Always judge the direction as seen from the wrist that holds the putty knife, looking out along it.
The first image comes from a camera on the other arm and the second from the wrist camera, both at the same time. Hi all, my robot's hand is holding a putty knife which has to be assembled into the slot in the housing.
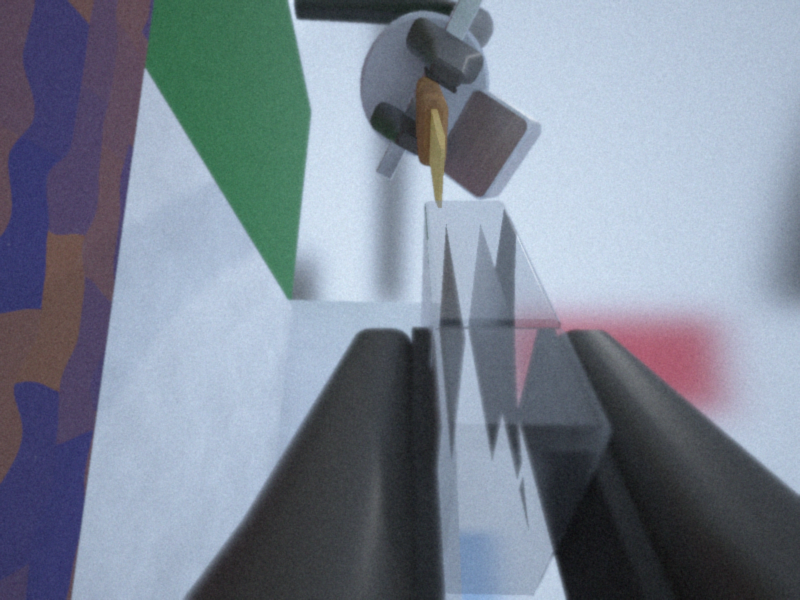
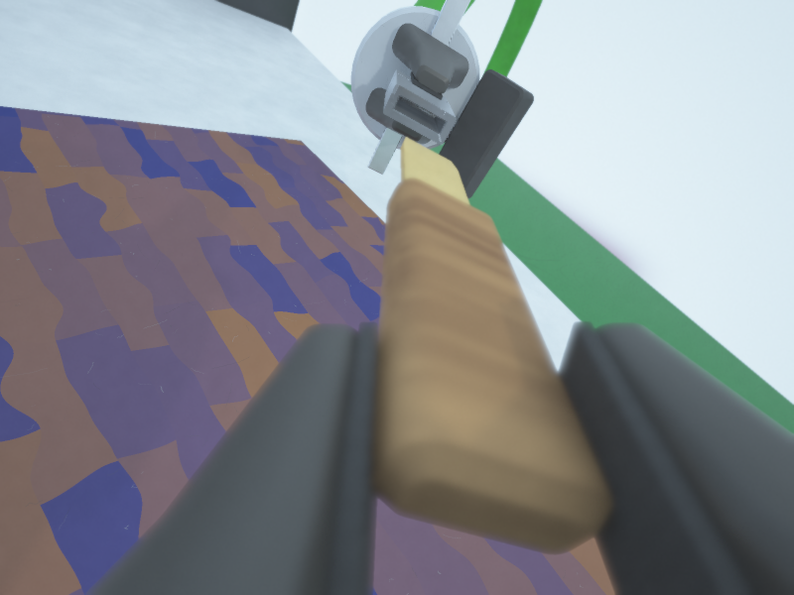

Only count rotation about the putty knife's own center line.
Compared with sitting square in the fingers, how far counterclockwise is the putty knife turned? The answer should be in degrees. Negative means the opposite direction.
-28

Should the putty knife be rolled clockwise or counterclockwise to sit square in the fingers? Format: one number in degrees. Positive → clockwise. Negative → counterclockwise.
-28
